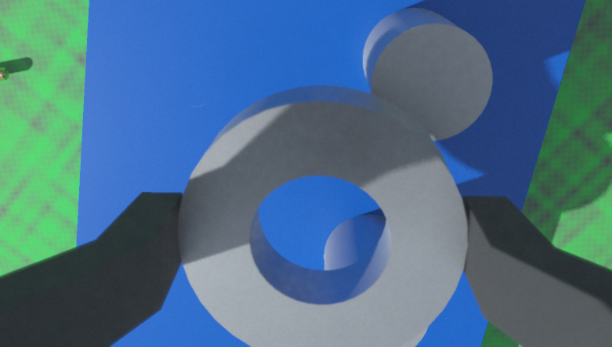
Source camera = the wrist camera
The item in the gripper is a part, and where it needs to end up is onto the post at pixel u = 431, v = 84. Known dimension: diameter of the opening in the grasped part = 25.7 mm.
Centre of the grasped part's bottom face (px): (322, 213)
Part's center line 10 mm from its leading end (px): (320, 234)
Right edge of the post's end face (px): (491, 68)
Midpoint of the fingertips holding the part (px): (320, 225)
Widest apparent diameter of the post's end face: 123 px
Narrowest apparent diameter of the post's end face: 114 px
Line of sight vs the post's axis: 15.2°
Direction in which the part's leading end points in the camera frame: [0.10, -0.32, 0.94]
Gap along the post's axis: 10.0 mm
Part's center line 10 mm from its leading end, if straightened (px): (322, 234)
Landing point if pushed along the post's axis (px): (322, 194)
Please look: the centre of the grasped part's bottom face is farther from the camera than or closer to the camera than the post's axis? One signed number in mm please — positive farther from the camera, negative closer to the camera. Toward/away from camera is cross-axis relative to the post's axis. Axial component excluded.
17.5
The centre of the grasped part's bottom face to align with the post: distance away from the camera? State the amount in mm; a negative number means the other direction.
-17.5
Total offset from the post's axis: 32.5 mm
